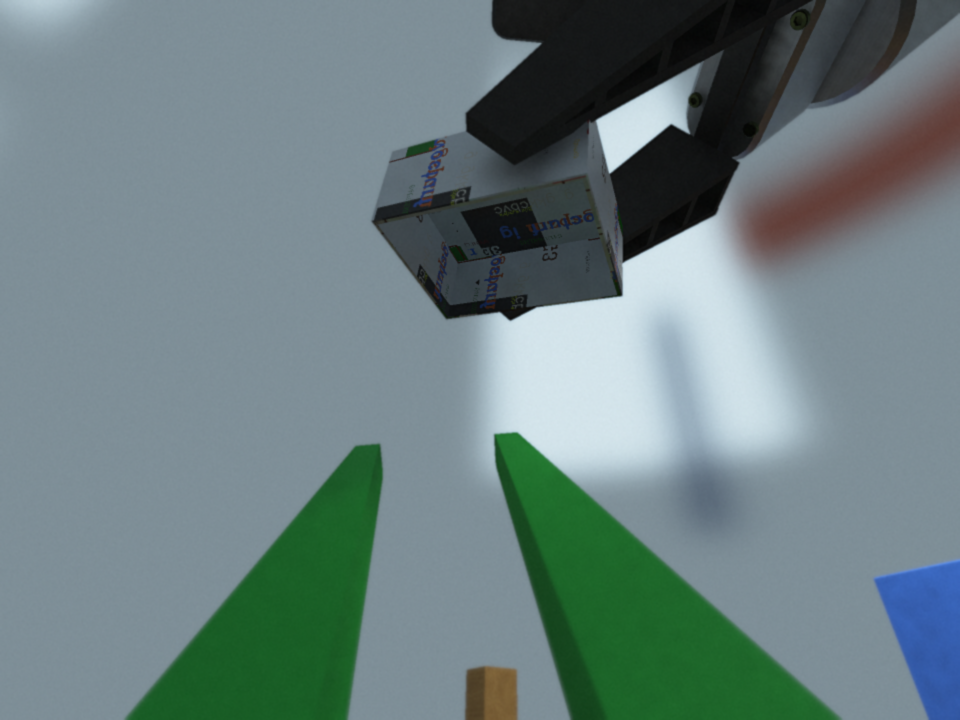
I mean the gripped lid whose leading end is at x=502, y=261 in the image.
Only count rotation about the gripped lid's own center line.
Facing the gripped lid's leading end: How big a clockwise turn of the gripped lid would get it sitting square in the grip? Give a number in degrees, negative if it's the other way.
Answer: +20.4
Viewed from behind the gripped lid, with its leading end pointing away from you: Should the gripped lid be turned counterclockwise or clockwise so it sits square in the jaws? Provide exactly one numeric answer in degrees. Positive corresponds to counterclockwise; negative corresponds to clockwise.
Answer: +20.4
